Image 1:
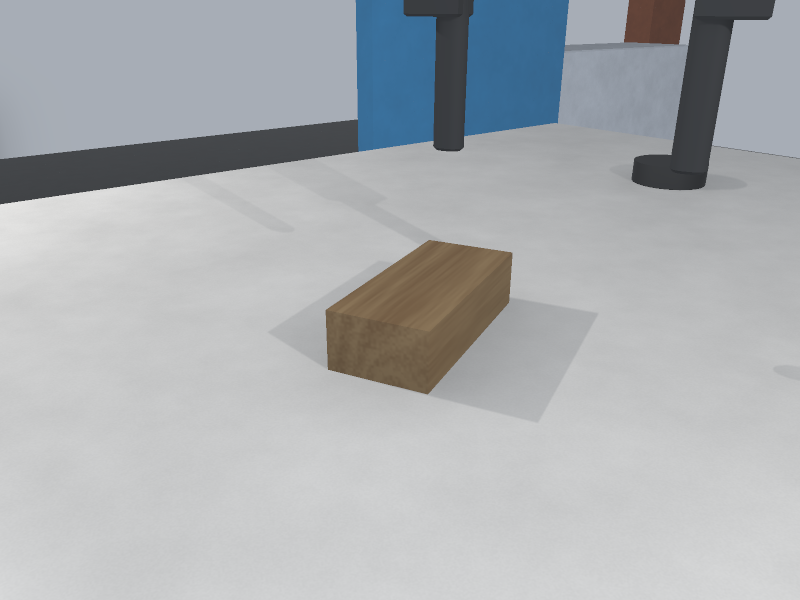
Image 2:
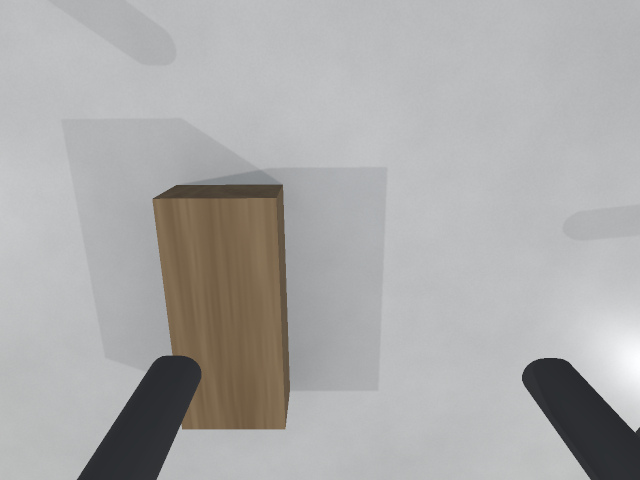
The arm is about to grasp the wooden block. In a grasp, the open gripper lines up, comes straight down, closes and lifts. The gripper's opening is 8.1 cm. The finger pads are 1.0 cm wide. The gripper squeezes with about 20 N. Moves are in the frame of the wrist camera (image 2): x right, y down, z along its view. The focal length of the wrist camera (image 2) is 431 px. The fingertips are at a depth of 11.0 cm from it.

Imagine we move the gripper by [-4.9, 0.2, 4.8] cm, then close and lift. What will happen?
The fingers miss it, and close on air.

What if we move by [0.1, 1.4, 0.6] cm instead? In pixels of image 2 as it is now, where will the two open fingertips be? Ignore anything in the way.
[214, 417] and [515, 419]

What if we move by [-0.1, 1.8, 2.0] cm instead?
[217, 410] and [485, 412]

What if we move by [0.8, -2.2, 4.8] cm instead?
[260, 269] and [480, 270]

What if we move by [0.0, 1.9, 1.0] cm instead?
[212, 425] and [503, 428]

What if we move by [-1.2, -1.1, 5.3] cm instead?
[208, 300] and [422, 301]

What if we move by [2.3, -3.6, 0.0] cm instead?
[293, 230] and [611, 232]

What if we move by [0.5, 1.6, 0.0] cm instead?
[222, 432] and [539, 435]

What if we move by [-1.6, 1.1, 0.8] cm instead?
[153, 399] and [448, 401]
